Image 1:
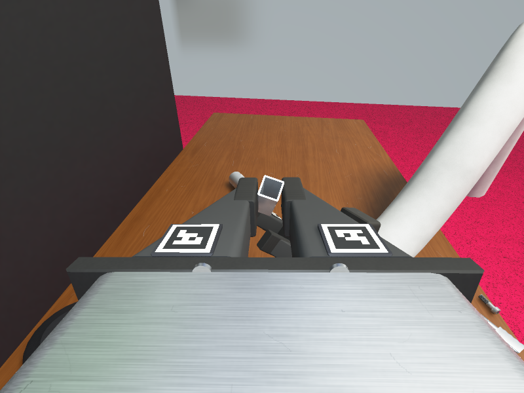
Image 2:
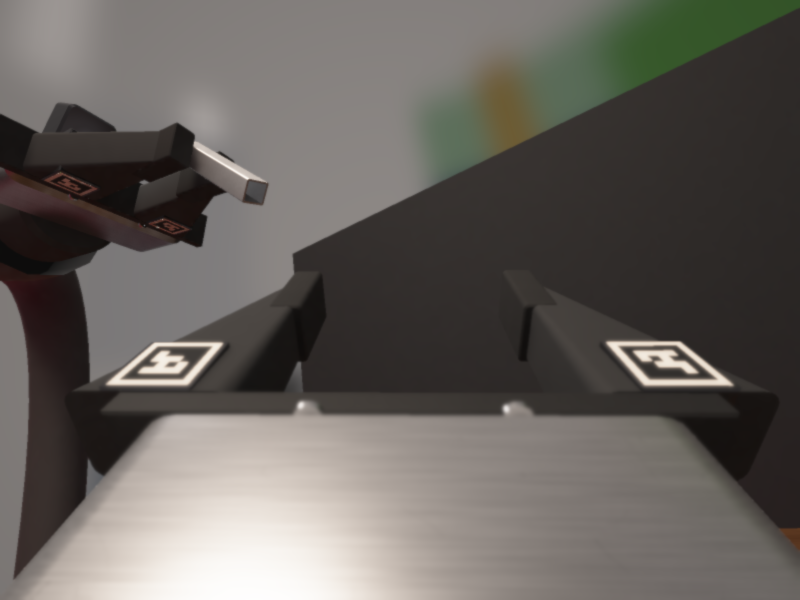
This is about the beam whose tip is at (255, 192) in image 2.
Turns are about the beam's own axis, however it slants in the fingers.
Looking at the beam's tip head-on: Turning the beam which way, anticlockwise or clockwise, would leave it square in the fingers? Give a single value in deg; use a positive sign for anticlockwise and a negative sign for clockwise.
-19.0
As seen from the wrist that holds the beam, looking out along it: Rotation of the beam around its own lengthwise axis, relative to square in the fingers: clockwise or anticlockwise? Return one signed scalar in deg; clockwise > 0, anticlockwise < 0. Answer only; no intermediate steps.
+19.0
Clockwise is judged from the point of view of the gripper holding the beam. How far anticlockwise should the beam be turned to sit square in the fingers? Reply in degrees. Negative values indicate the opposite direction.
+19.0
